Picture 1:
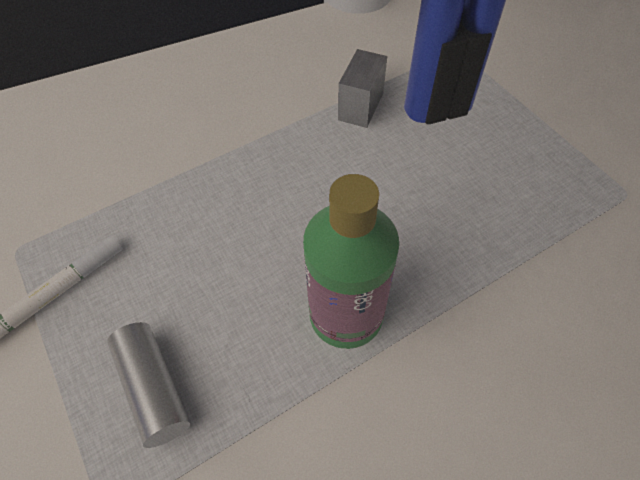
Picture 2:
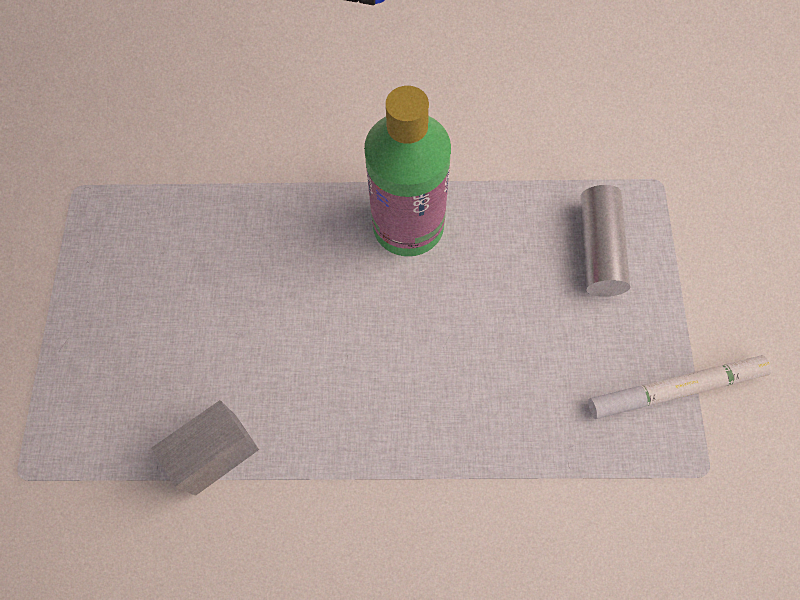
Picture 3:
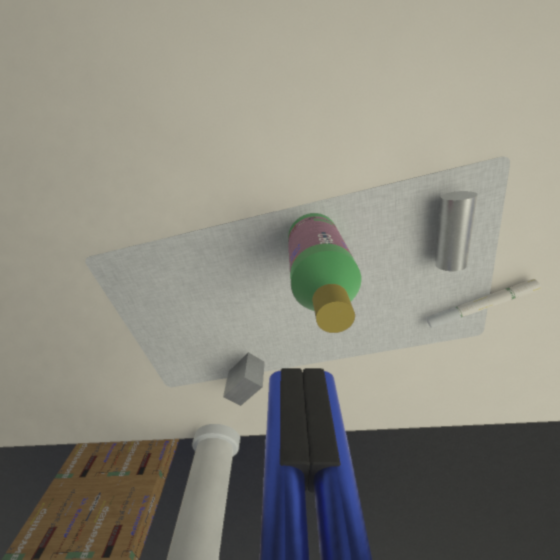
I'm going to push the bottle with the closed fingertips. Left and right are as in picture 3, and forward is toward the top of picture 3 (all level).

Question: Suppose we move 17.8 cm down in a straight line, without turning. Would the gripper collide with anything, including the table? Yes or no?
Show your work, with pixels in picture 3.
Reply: Path of the gripper's tip: [301, 382] to [290, 241]
Height above the table: 23.5 cm to 5.7 cm
After 10.4 cm, a finger hits the bottle at [309, 280].
Answer: Yes
